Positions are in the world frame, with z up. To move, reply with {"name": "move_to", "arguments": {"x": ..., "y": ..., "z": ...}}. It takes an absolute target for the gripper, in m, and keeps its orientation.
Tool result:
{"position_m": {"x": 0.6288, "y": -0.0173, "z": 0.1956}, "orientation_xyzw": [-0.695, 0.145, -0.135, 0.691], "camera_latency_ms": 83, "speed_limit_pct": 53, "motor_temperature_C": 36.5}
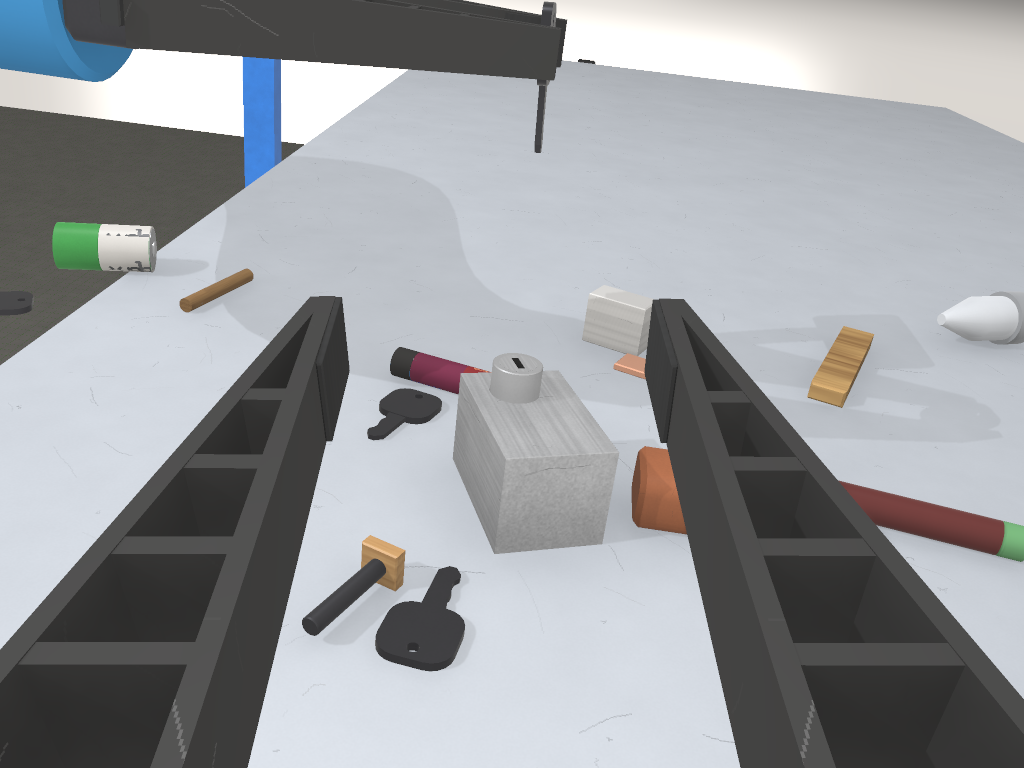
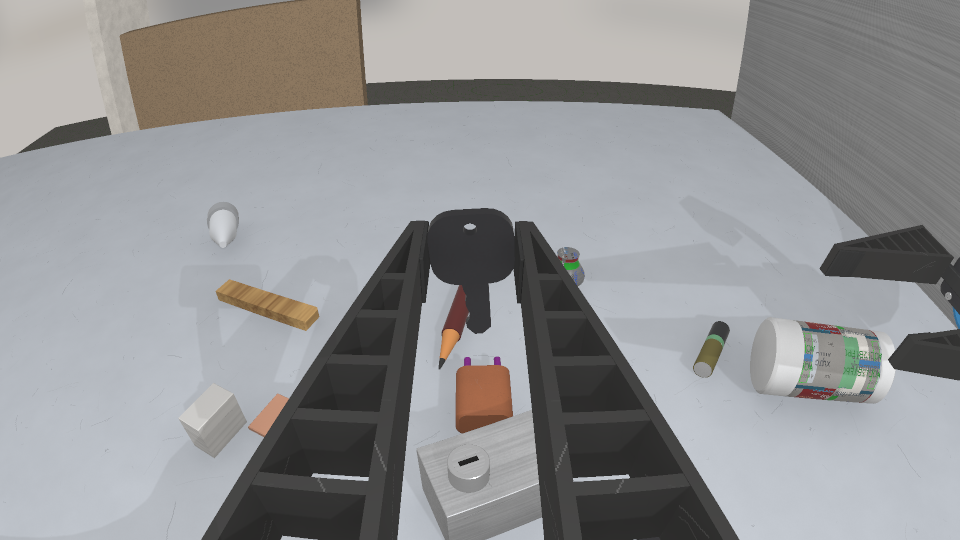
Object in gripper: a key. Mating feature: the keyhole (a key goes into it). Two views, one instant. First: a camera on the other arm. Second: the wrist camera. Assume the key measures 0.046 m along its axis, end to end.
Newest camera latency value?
83 ms

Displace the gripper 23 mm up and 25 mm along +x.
{"name": "move_to", "arguments": {"x": 0.6538, "y": -0.0173, "z": 0.2186}}

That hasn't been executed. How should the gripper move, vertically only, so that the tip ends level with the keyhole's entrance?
{"name": "move_to", "arguments": {"x": 0.6288, "y": -0.0173, "z": 0.1157}}
